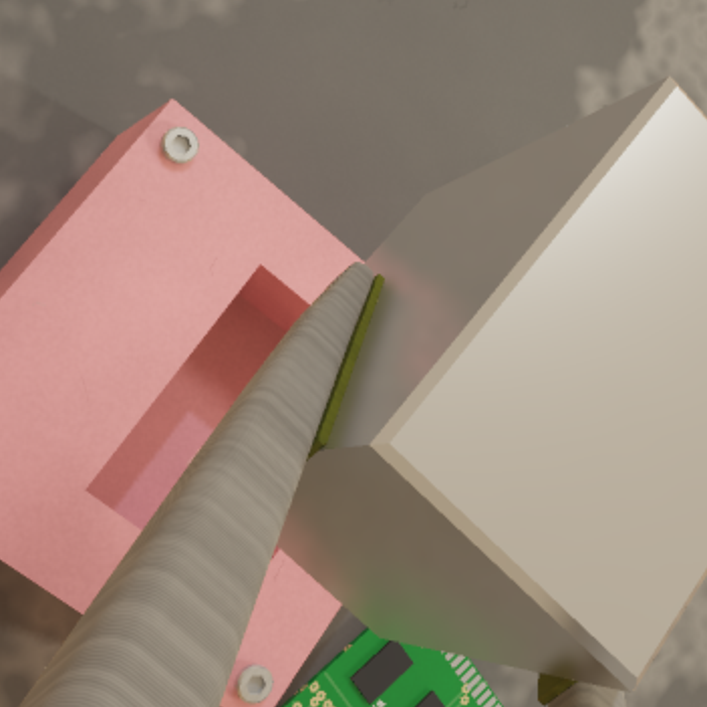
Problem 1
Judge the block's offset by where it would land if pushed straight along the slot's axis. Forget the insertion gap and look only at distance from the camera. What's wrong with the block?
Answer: Too close to the camera.
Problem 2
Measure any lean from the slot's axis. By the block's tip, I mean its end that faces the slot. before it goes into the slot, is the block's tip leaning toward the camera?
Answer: no
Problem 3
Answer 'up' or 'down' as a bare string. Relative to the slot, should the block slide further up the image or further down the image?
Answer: down
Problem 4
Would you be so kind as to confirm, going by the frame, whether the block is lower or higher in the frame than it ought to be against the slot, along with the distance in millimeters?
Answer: Higher, 4.4 mm
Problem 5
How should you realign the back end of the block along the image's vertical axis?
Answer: Tilt it down
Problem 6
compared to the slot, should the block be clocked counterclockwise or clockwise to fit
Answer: counterclockwise
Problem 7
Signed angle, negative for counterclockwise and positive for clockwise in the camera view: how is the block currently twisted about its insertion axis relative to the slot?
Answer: 6°
